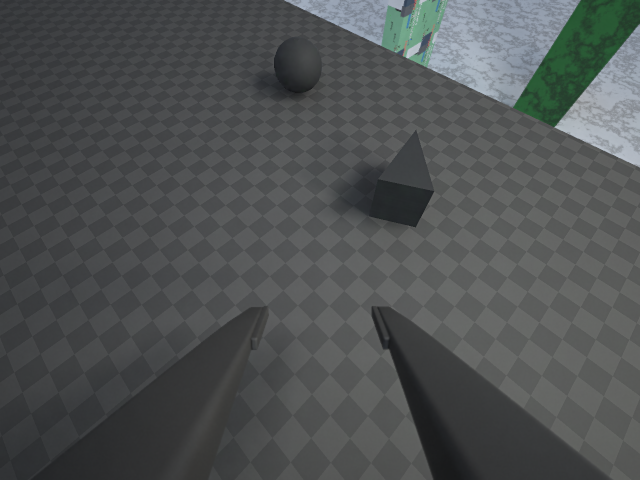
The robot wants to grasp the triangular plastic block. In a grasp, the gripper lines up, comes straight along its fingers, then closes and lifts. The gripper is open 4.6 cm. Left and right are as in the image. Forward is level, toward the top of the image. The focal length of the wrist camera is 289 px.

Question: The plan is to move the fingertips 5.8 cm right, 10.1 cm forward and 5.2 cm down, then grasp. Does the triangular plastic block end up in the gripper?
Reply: Yes

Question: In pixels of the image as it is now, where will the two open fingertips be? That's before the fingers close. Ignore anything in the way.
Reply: (364, 203) and (423, 203)
